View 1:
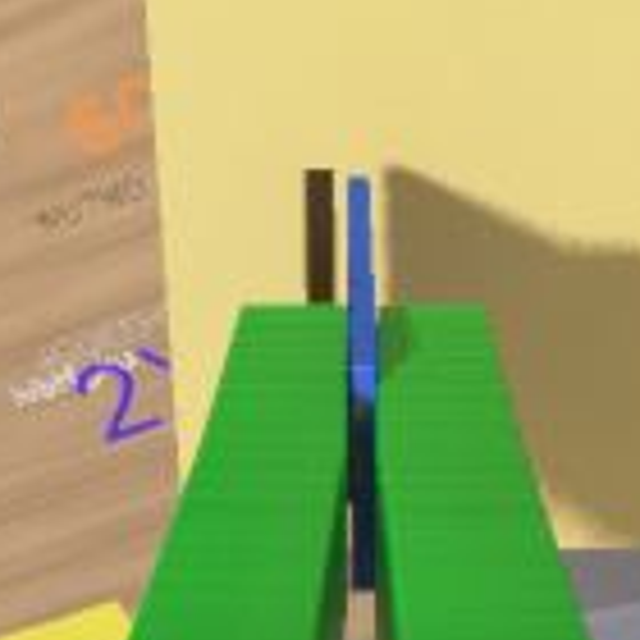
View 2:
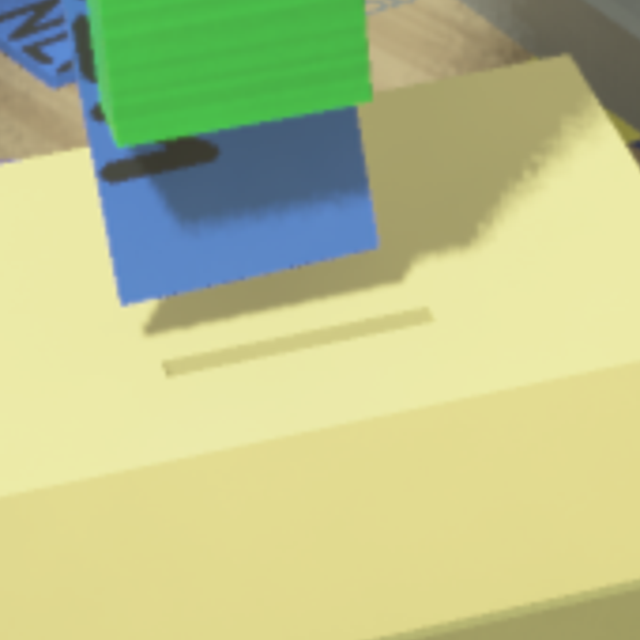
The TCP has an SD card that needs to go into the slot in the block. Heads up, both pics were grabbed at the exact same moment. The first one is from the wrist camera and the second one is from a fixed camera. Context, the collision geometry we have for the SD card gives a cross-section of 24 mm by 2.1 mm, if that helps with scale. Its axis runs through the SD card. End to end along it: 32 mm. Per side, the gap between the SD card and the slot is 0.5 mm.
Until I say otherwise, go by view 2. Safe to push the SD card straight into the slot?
Not yet. Shift the SD card 4 mm right and 3 mm toward the camera. Then slide it straight in.
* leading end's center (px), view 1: (357, 281)
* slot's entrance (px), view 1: (320, 275)
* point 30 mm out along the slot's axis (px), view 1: (313, 463)
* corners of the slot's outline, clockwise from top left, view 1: (302, 169), (334, 170), (335, 372), (306, 372)
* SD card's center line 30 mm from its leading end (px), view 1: (363, 469)
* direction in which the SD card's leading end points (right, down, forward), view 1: [-0.04, -0.53, 0.85]
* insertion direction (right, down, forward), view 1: [-0.02, -0.55, 0.83]
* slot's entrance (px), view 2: (299, 341)
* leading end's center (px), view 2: (249, 273)
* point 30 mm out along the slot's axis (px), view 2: (260, 47)
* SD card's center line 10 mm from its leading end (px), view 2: (232, 176)
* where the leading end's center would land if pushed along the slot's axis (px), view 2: (256, 329)
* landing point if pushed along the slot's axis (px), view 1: (357, 249)
